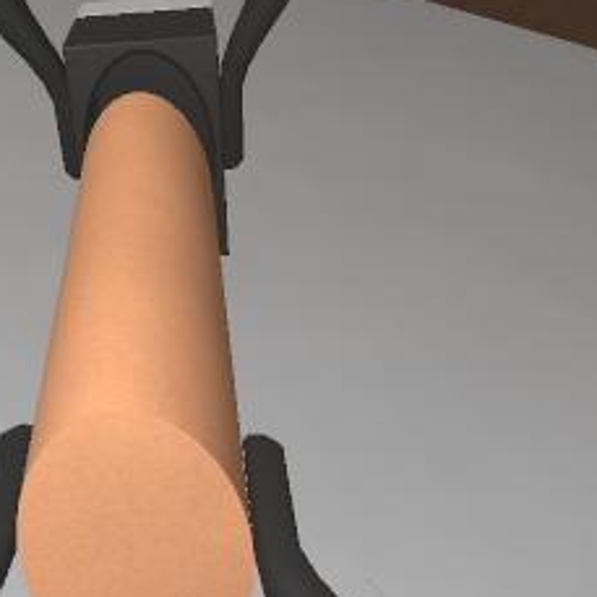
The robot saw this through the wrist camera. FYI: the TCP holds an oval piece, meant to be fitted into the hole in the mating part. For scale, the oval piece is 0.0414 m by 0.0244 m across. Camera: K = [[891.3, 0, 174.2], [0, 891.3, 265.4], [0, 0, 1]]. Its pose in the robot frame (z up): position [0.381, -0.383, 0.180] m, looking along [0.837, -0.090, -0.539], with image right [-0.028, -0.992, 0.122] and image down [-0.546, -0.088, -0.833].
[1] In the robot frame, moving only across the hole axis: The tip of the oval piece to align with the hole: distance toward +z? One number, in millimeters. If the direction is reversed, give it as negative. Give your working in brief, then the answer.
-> Move to the right ≈ -0.2 mm, along [-0.03, -1.00, 0.05]
Move away from the viewer ≈ -3.2 mm, along [-0.10, -0.04, -0.99]
z: -0.2 × 0.05 + -3.2 × -0.99 = 3.2 mm
Answer: 3.2
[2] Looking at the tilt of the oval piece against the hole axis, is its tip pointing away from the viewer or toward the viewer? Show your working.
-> If it were straight, the oval piece would be seen about 23° from end-on
It's seen about 26° from end-on
Its back end leans 26 - 23 = 3° away from the viewer, so its tip points toward the viewer
Answer: Toward
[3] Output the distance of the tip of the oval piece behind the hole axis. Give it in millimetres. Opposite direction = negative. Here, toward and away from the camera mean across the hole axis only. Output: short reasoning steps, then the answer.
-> Tip at (148, 196), hole at (150, 157)
Gap along the axis ≈ 12.3 mm
Pushed straight in, it lands at (150, 172)
Its miss has a component of 15.0 px away from the viewer
Scale that way ≈ 4.67 px/mm
Offset = 15.0 / 4.67 = 3.2 mm
Answer: 3.2
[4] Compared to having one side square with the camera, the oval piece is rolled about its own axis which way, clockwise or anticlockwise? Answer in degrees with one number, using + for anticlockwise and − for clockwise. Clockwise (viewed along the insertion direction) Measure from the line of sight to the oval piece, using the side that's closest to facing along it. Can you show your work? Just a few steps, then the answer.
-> Across its tip, its midline runs from (85, 202) to (212, 190)
Square to the camera, that would run from (84, 194) to (212, 198)
So it's rolled about 8° anticlockwise
Answer: 8
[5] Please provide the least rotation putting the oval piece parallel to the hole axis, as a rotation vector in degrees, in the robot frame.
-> [0, 3, -1]
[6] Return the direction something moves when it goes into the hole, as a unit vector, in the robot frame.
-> [0.99, -0.04, -0.09]
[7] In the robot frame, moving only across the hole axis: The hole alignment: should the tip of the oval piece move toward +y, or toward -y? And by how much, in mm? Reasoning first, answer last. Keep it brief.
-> Move to the right ≈ -0.2 mm, along [-0.03, -1.00, 0.05]
Move away from the viewer ≈ -3.2 mm, along [-0.10, -0.04, -0.99]
y: -0.2 × -1.0 + -3.2 × -0.04 = 0.3 mm
Answer: +y, 0.3 mm
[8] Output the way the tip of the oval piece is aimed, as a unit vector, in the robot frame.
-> [1.00, -0.02, -0.05]
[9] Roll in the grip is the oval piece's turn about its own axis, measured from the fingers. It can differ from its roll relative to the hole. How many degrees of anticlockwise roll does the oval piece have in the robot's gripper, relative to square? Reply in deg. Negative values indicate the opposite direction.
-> 9
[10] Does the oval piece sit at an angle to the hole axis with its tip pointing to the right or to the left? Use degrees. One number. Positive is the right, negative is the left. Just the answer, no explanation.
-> -1
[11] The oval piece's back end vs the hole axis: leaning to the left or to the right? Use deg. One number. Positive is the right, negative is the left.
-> 1
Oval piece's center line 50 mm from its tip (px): (143, 351)
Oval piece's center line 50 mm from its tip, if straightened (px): (139, 336)
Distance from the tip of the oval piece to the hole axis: 3.2 mm
